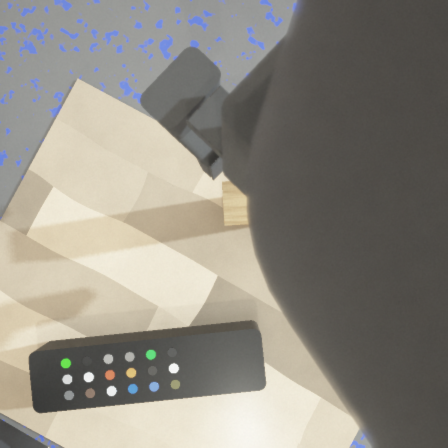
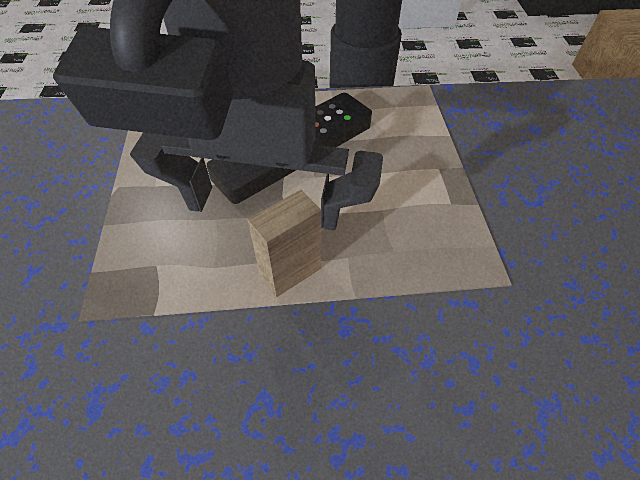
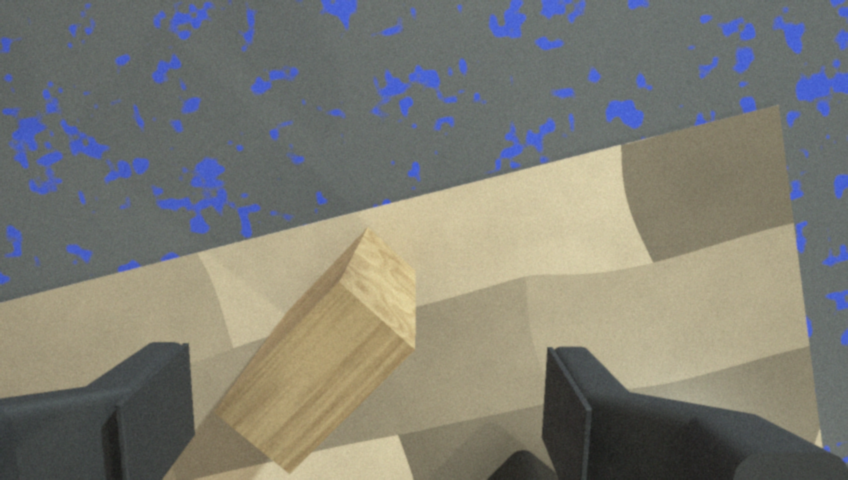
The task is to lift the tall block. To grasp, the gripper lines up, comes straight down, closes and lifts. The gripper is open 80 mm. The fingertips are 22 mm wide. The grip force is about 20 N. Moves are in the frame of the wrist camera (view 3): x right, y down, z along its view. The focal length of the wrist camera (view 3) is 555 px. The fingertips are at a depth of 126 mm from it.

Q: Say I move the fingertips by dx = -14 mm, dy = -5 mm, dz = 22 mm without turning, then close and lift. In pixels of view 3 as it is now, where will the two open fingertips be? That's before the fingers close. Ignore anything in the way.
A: [174, 348] and [473, 351]

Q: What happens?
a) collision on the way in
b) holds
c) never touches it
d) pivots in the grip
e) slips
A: b
